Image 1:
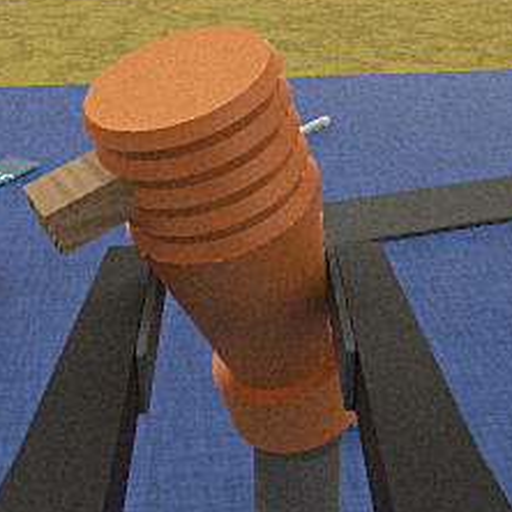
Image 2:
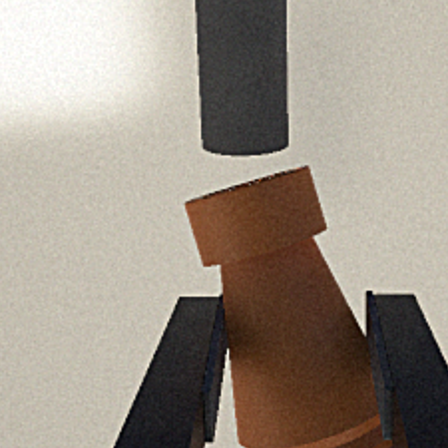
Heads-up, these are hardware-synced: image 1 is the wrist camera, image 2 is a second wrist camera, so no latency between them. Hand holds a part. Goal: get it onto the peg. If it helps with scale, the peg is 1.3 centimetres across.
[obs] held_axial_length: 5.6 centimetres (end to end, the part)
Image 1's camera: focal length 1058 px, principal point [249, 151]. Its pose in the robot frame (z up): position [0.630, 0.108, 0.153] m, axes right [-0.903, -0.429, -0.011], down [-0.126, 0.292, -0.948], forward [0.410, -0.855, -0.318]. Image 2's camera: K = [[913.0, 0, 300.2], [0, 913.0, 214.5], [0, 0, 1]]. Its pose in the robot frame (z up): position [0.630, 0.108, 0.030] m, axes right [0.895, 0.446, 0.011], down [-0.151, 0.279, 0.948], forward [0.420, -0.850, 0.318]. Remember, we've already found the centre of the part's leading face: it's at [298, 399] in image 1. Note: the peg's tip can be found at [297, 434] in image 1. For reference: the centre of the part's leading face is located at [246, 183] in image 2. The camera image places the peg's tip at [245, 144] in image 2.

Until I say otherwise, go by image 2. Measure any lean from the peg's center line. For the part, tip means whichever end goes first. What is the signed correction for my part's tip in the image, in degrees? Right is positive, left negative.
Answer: 15°
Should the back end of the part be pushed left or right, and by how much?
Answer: Left, 15°
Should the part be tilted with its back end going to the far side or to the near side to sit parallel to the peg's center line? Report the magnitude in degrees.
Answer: Far side, 15°
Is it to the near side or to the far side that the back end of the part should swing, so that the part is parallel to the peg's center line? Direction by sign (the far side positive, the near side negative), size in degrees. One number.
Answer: 15
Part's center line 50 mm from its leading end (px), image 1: [191, 116]
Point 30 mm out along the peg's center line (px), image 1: [298, 247]
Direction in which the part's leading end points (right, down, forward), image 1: [0.28, 0.80, 0.52]
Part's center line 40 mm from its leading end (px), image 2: [320, 429]
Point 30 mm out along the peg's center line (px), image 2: [251, 326]
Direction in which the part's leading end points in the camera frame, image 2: [-0.28, -0.96, -0.07]
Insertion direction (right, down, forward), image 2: [-0.01, -0.95, -0.32]
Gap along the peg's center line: 6.0 mm
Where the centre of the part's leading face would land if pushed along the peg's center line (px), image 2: [244, 145]
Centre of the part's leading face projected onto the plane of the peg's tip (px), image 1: [297, 434]
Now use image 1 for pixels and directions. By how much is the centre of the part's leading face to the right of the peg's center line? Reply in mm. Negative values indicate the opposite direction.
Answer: 0.1
